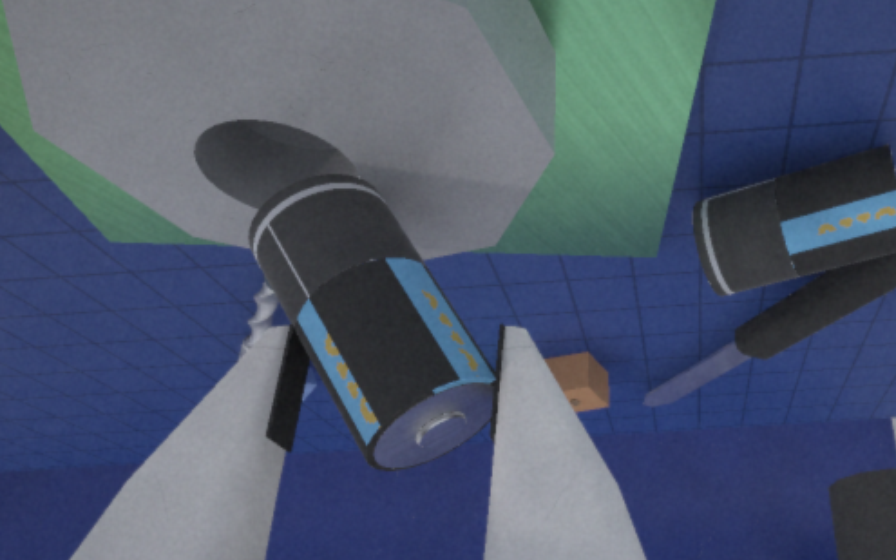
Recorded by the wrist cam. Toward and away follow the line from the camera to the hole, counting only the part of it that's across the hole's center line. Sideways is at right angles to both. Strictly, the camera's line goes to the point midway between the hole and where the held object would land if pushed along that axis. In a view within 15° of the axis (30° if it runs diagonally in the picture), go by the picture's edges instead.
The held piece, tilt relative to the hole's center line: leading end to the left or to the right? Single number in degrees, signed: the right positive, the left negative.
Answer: -27.9
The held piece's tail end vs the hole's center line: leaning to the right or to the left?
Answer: Right
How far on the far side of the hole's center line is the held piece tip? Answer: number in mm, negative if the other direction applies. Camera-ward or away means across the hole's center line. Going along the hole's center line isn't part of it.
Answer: 4
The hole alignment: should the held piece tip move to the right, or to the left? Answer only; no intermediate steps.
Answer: Left
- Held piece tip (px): (318, 224)
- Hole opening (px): (281, 173)
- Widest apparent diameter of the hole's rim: 172 px
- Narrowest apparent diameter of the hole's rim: 89 px
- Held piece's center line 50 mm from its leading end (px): (439, 426)
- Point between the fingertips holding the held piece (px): (404, 334)
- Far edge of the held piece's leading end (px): (317, 269)
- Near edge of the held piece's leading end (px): (320, 173)
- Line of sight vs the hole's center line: 54.4 deg
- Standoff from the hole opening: 7 mm
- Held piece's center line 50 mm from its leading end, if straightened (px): (278, 474)
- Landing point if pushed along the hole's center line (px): (323, 196)
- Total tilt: 31.6 deg
